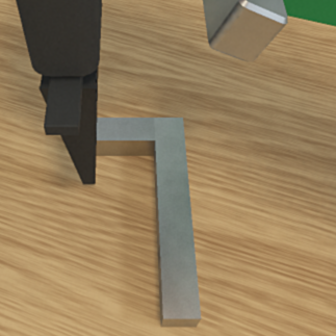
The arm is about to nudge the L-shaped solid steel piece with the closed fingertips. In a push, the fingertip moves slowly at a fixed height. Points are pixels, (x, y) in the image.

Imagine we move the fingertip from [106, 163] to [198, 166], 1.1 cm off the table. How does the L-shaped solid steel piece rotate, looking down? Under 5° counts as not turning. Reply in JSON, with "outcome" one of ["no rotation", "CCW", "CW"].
{"outcome": "CW"}
